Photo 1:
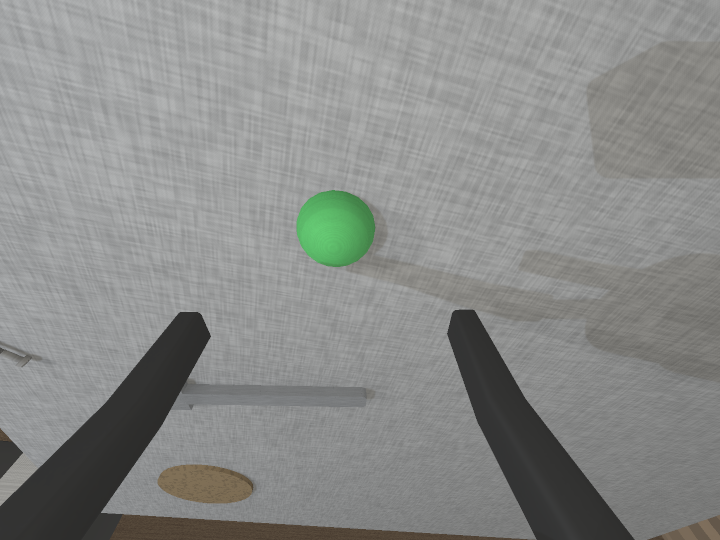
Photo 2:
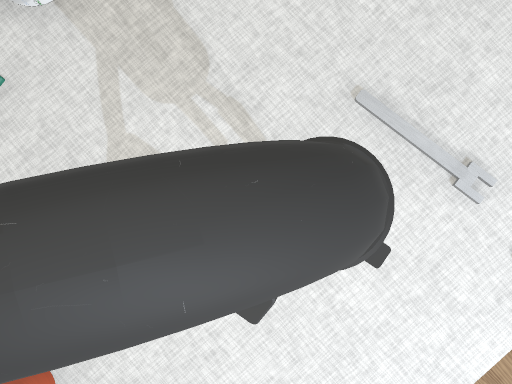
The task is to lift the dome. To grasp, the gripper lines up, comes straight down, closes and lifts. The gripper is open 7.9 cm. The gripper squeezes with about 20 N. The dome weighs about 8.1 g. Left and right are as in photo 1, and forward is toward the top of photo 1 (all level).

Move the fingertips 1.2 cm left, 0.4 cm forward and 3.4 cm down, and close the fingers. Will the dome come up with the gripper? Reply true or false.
false

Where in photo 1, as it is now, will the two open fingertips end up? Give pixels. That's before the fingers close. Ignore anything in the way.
[208, 257] and [399, 256]

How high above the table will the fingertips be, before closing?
2.4 cm

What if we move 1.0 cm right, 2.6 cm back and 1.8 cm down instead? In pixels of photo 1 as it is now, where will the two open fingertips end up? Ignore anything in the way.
[266, 337] and [451, 335]

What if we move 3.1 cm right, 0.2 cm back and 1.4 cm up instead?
[294, 365] and [566, 363]

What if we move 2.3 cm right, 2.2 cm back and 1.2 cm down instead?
[293, 341] and [489, 339]

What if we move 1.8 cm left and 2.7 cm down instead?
[191, 275] and [388, 274]

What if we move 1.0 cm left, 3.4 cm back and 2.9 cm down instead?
[232, 332] and [399, 331]

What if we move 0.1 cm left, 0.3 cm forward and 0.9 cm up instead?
[184, 342] and [454, 340]

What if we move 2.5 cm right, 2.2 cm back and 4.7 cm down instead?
[309, 286] and [465, 285]
